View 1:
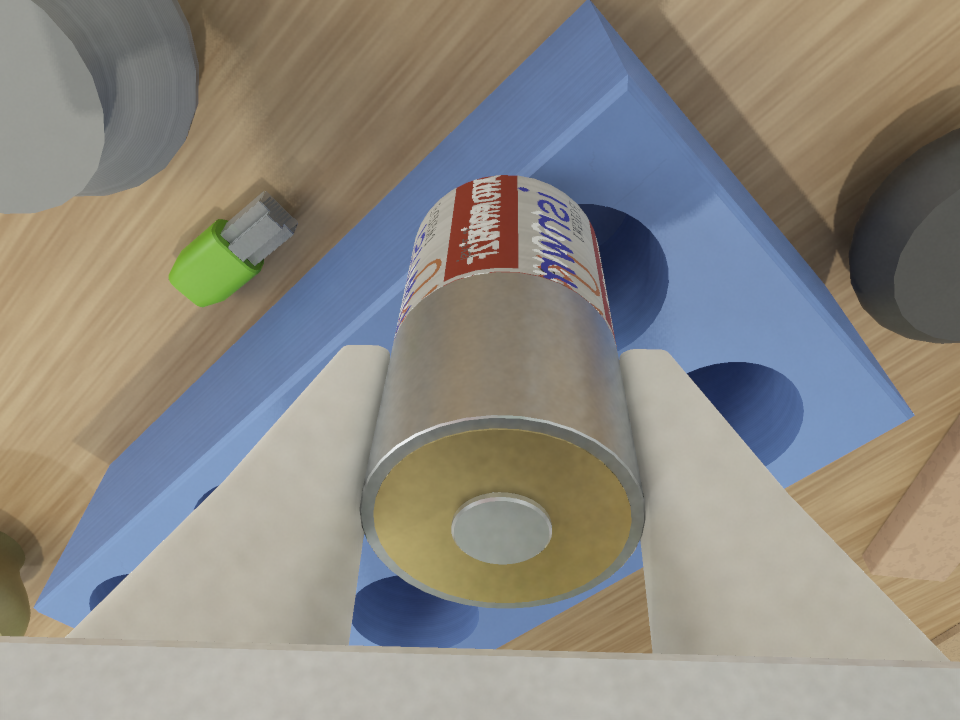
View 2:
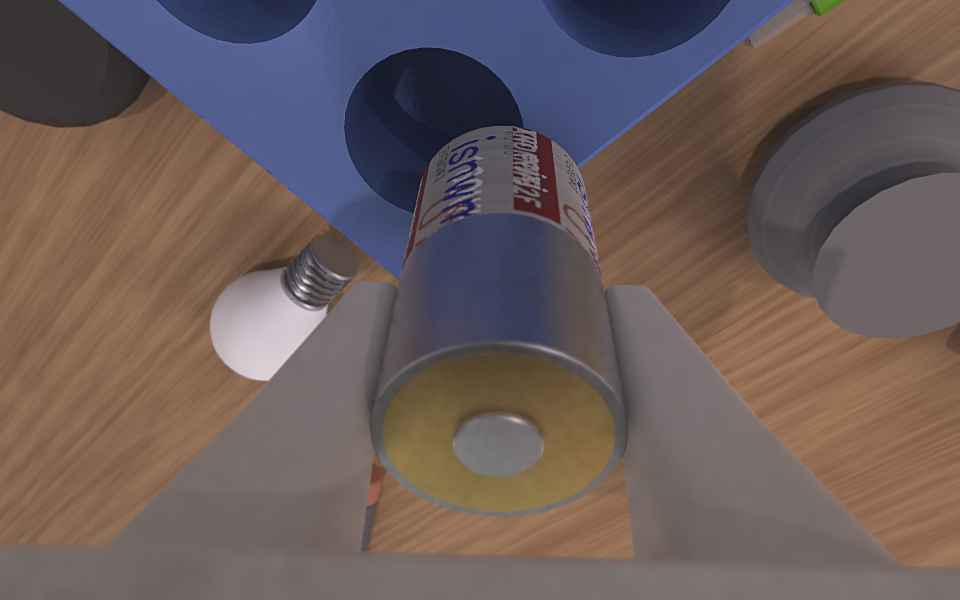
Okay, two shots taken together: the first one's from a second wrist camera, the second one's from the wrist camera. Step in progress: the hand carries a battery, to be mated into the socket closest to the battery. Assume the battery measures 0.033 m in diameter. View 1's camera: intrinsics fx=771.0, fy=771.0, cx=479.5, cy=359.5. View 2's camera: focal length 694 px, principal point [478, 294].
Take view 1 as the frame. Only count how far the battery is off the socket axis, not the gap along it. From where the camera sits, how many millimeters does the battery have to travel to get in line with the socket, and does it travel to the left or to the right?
12.1 mm, to the right

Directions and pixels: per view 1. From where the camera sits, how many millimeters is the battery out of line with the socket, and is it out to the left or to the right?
12.1 mm, to the left

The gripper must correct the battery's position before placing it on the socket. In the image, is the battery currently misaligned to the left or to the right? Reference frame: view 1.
To the left

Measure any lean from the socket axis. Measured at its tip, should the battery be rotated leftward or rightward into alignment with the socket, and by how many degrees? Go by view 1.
Leftward, 2°

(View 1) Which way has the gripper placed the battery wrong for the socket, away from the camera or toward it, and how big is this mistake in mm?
Toward the camera, 12.2 mm.
